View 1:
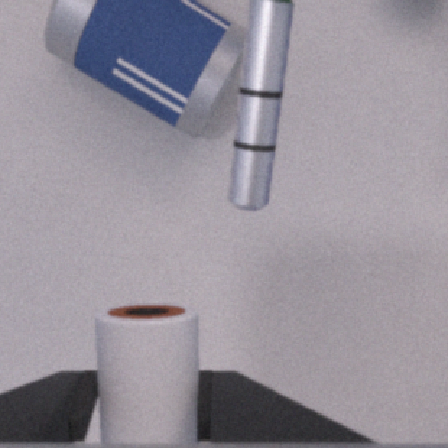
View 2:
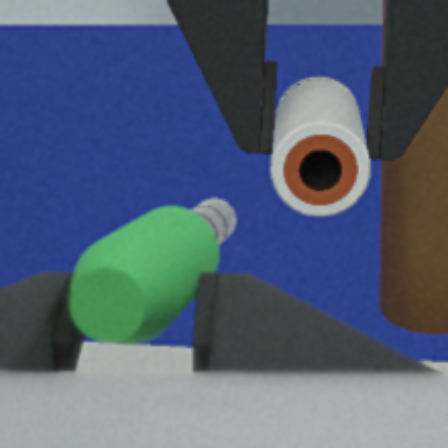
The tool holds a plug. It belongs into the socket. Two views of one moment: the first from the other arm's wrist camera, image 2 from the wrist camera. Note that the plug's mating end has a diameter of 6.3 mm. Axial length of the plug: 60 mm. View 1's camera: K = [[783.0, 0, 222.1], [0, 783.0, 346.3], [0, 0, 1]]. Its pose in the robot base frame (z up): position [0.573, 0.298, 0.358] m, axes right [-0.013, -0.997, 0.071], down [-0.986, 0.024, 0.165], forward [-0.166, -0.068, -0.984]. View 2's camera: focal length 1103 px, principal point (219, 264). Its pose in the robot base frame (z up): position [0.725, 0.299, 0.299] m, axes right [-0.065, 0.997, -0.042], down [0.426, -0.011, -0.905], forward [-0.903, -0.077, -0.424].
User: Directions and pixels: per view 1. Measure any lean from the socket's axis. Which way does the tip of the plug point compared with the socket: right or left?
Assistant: Left
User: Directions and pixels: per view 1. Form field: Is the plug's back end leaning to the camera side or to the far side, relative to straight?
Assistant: The back end leans 11.0° to the camera side.
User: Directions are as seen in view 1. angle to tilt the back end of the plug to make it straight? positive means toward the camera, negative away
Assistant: -11.0°
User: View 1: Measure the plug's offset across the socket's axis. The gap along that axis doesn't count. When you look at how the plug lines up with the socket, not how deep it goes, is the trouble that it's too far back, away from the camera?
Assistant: Yes
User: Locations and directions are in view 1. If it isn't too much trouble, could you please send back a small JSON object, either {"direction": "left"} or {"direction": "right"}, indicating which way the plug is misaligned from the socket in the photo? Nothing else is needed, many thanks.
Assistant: {"direction": "right"}
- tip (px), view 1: (247, 206)
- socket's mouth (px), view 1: (146, 311)
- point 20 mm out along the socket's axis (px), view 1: (142, 178)
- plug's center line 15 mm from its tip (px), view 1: (259, 106)
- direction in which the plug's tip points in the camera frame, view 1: [-0.10, 0.91, 0.40]
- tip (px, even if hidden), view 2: (215, 219)
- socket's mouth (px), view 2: (320, 170)
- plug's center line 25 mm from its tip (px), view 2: (181, 246)
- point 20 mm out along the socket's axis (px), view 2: (322, 210)
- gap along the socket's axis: 15.5 mm
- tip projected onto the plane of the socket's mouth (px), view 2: (222, 187)
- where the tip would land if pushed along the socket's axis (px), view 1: (247, 306)
